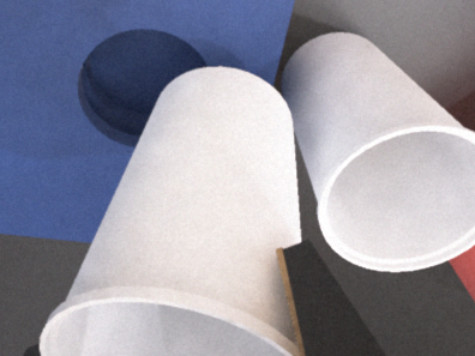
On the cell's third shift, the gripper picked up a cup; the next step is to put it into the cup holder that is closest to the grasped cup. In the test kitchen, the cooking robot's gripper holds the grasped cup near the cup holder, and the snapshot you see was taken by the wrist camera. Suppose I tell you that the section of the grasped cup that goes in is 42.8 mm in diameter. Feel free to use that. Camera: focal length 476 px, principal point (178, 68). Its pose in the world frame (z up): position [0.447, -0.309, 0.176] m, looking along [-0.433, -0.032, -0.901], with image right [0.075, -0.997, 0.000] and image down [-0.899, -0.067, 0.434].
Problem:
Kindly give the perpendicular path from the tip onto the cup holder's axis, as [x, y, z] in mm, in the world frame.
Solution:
[2.5, 24.5, 0.0]
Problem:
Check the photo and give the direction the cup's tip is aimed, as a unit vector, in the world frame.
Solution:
[0.12, -0.18, -0.98]
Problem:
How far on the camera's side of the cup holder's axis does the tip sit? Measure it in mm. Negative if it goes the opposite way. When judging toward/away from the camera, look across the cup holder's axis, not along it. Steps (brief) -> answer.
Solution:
Tip at (221, 125), cup holder at (145, 92)
Gap along the axis ≈ 13.5 mm
Pushed straight in, it lands at (218, 103)
Its miss has a component of 12.3 px away from the camera
Scale that way ≈ 2.62 px/mm
Offset = 12.3 / 2.62 = 4.7 mm
=> -4.7
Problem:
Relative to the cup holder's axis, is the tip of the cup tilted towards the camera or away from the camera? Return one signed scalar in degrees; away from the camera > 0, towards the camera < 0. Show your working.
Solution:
If it were straight, the cup would be seen about 33° from end-on
It's seen about 39° from end-on
Its back end leans 39 - 33 = 6° away from the camera, so its tip points towards the camera
=> -6
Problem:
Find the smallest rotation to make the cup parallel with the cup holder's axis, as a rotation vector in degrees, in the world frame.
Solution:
[11, 7, 0]
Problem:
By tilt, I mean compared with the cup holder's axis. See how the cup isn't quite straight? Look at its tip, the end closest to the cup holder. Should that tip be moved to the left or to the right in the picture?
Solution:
Left
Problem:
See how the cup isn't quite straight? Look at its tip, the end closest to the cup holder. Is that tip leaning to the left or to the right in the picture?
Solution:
Right
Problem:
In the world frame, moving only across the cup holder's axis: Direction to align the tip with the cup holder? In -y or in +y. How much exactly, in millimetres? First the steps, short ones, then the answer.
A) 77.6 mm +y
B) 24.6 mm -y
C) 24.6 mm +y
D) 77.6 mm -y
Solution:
Move right ≈ -24.2 mm, along [0.09, -1.00, 0.00]
Move away from the camera ≈ -4.7 mm, along [-1.00, -0.09, 0.00]
y: -24.2 × -1.0 + -4.7 × -0.09 = 24.6 mm
=> C
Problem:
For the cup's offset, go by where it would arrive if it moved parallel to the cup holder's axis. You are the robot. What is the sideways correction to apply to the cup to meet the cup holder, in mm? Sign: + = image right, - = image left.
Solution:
-24.2 mm
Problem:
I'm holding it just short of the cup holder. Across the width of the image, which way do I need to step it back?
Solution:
To the left.
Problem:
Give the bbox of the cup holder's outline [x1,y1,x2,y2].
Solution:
[77, 29, 213, 148]
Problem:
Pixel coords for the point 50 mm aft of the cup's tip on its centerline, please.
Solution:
(195, 265)
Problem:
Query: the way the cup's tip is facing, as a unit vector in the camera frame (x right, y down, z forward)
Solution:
[0.19, -0.52, 0.83]
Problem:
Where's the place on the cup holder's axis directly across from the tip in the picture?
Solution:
(143, 113)
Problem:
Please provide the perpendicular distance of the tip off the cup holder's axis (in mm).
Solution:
24.7 mm
